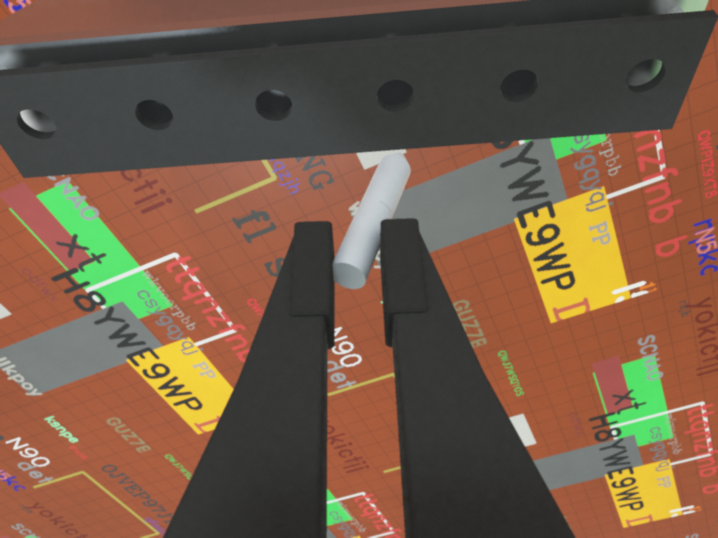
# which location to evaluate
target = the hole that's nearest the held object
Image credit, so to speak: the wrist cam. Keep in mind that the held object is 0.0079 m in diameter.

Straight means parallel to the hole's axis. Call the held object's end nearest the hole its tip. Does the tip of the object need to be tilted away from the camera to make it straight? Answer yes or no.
no
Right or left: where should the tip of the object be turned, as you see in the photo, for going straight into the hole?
left
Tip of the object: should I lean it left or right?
Left.
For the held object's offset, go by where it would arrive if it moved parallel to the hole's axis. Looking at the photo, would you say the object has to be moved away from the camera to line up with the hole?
Yes
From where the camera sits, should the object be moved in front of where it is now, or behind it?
behind
